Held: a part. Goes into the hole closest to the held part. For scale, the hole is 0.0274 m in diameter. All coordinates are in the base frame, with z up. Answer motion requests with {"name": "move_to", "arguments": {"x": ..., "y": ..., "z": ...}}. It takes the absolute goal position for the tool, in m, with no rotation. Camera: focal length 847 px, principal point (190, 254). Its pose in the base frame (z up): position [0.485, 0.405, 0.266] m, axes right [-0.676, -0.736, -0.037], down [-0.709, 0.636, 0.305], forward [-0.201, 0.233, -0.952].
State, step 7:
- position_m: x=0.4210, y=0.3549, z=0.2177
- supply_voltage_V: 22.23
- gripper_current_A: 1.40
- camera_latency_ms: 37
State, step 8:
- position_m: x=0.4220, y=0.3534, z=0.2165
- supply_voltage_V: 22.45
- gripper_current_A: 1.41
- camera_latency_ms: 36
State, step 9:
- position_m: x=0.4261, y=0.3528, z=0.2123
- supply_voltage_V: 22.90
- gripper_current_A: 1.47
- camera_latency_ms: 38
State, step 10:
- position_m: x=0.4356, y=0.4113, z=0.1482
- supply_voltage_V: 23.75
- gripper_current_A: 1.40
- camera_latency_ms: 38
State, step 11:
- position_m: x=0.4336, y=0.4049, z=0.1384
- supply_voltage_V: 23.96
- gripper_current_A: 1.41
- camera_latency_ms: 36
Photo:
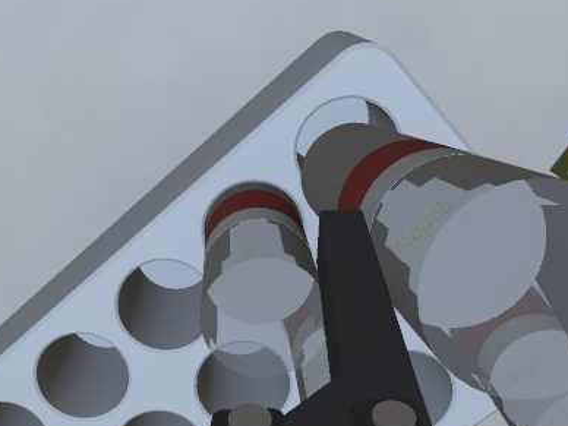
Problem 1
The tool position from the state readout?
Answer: x=0.4336, y=0.4049, z=0.1384

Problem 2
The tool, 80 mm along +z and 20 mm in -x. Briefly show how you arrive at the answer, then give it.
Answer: Now at x=0.4336, y=0.4049, z=0.1384
Move by x=-0.0200, y=0.0000, z=0.0800
x: 0.4336 - 0.0200 = 0.4136
y: 0.4049 + 0.0000 = 0.4049
z: 0.1384 + 0.0800 = 0.2184
So: {"name": "move_to", "arguments": {"x": 0.4136, "y": 0.4049, "z": 0.2184}}

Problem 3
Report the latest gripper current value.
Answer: 1.41 A

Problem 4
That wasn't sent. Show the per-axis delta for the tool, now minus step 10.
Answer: x=-0.0020, y=-0.0064, z=-0.0098

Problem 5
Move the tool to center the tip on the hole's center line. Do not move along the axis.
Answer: {"name": "move_to", "arguments": {"x": 0.4353, "y": 0.4020, "z": 0.1384}}
